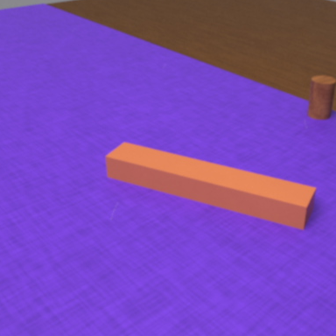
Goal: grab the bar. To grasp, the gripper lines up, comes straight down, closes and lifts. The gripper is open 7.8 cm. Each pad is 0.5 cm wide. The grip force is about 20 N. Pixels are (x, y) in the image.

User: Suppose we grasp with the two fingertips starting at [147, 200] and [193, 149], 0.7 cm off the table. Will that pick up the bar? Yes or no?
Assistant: Yes
